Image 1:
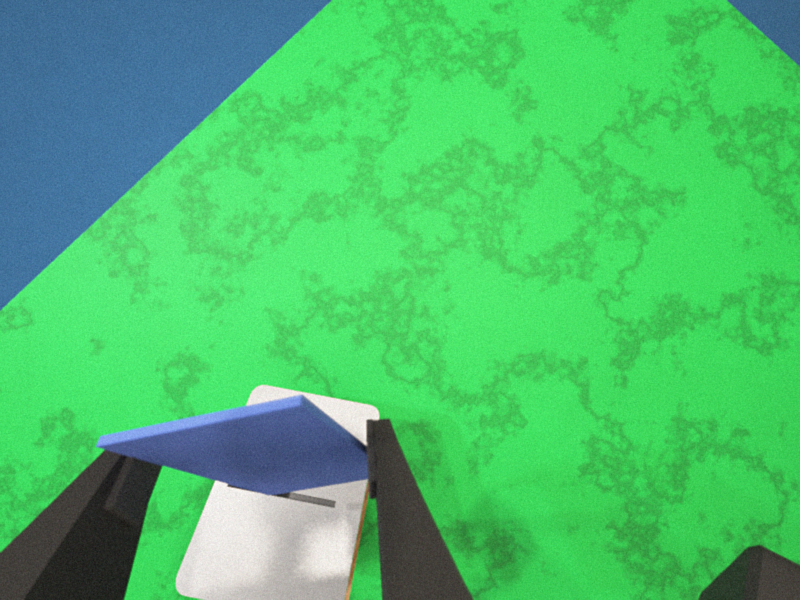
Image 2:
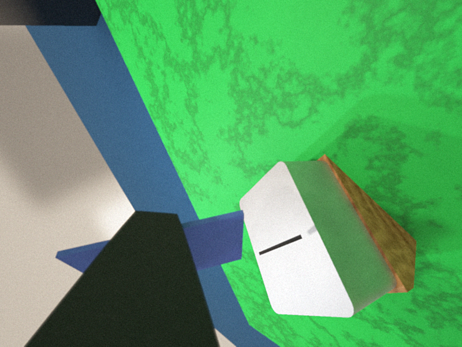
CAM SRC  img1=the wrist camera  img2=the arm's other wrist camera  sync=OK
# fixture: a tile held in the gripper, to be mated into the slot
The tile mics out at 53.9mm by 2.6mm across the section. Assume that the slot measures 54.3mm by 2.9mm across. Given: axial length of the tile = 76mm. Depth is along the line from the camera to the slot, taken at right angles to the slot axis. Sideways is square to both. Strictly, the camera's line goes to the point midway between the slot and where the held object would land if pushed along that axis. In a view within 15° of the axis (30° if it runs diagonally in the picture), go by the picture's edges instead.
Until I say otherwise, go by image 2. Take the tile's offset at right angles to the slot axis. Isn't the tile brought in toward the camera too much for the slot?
Yes

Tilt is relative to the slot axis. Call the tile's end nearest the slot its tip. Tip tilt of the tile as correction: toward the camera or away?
As correction, the tip should be tilted 21° away from the camera.

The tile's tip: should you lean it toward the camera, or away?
away

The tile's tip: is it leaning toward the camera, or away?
toward

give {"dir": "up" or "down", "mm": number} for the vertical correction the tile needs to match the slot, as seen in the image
{"dir": "down", "mm": 10}

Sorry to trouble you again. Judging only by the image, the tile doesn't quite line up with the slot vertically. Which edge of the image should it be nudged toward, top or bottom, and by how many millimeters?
Bottom, 10 mm

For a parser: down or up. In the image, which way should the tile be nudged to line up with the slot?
down
